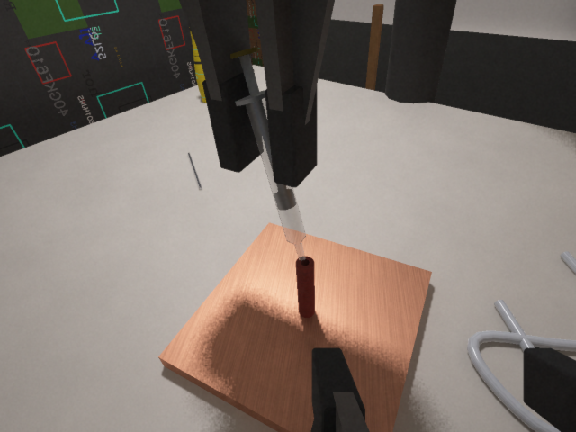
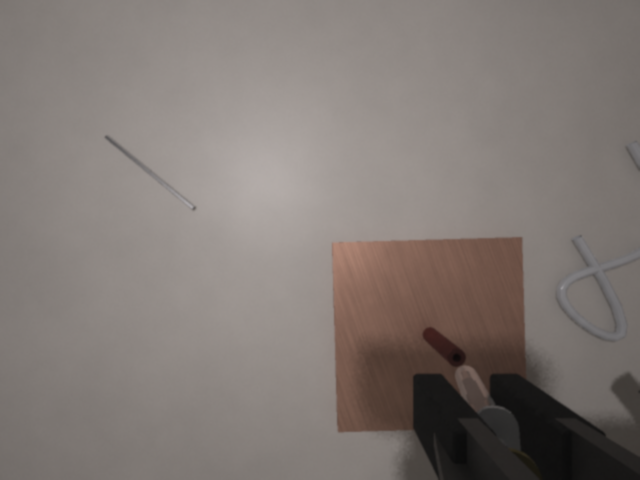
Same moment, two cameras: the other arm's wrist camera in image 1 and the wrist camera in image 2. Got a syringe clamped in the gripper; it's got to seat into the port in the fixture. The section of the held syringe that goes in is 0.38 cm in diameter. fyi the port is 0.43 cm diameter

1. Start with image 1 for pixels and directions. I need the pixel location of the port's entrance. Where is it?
(305, 262)
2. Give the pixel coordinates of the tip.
(302, 258)
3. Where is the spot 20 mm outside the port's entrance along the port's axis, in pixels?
(303, 231)
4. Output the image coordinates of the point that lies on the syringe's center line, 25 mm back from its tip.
(288, 211)
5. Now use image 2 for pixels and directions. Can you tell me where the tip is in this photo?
(463, 369)
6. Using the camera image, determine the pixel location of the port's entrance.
(456, 357)
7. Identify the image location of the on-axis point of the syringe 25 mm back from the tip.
(470, 386)
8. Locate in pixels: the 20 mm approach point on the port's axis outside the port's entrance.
(475, 374)
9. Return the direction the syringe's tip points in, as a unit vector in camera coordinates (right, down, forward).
[0.28, 0.10, 0.95]
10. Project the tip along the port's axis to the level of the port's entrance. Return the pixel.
(457, 364)
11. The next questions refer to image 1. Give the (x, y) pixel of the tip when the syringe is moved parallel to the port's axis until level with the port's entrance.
(302, 267)
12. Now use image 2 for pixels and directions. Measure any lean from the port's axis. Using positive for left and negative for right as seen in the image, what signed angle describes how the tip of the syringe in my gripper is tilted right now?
-16°
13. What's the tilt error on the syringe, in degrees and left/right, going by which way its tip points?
16° right
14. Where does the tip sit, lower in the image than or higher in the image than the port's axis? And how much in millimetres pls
3 mm lower
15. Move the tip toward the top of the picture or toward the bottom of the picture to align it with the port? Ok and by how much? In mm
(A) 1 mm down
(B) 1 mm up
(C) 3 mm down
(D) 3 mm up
D
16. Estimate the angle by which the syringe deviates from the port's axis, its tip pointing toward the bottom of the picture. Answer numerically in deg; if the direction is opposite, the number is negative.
6
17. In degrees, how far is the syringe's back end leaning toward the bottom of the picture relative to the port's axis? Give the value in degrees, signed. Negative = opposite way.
-6
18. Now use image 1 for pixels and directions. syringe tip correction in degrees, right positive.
-11
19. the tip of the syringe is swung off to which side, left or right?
right
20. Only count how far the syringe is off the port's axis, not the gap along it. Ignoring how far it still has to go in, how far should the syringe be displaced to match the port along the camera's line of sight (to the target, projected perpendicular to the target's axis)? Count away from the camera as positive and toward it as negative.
+3 mm
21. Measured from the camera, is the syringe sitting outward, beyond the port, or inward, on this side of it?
Inward
